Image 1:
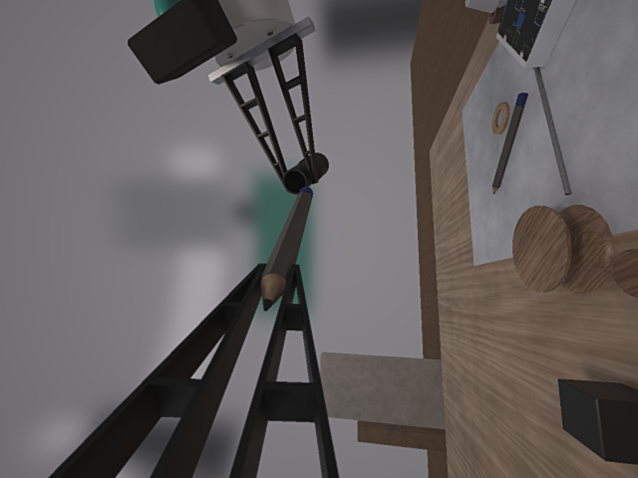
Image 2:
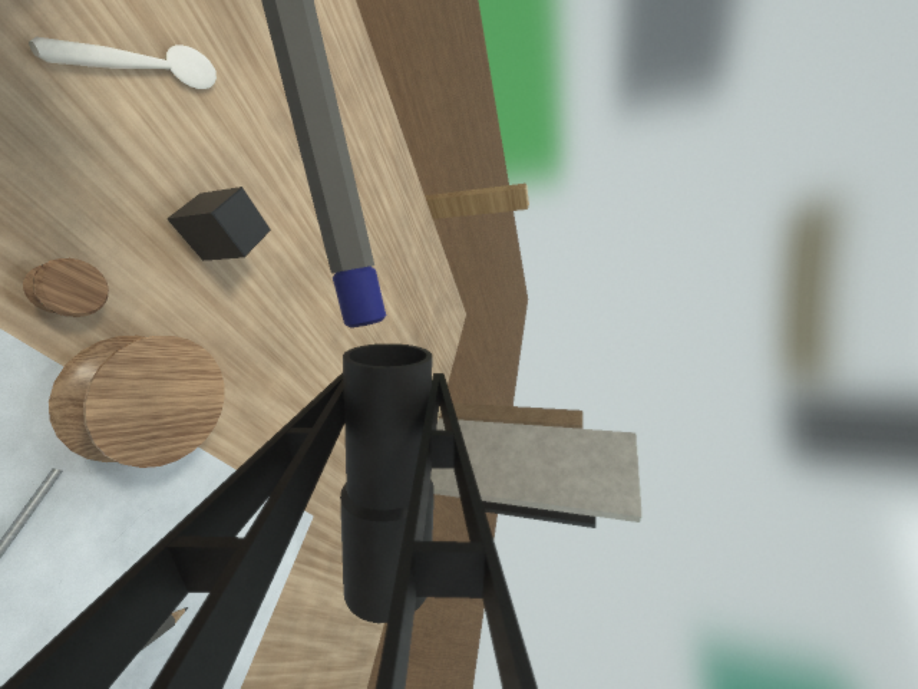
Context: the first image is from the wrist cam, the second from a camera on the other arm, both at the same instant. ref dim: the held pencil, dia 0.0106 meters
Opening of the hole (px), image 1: [294, 182]
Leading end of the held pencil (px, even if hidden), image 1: [306, 193]
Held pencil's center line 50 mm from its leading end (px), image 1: [298, 214]
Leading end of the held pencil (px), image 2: [366, 323]
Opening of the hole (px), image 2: [388, 354]
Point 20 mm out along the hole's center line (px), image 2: [388, 266]
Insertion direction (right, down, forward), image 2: [-0.05, 0.97, 0.25]
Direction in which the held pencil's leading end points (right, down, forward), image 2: [0.18, 0.96, 0.22]
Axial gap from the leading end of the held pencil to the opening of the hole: 0.49 cm
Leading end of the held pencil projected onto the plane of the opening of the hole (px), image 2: [366, 342]
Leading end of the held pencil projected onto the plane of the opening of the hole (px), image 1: [308, 191]
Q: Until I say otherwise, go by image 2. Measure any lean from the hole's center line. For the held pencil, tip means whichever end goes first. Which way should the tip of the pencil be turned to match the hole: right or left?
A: Left
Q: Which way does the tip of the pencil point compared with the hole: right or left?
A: Right
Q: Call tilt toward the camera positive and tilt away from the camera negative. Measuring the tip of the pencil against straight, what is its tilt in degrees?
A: +5°
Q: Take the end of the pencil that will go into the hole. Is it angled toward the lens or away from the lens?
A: Toward the lens
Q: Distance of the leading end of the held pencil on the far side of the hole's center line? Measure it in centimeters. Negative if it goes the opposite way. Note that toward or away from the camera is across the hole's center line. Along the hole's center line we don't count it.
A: 1.16
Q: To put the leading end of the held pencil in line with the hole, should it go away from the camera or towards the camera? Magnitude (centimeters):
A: Towards, 1.16 cm
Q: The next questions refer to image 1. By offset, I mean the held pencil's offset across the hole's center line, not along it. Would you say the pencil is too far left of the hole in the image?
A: No
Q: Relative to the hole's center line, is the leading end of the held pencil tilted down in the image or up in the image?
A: Down
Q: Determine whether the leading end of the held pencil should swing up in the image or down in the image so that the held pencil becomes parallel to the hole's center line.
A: Up
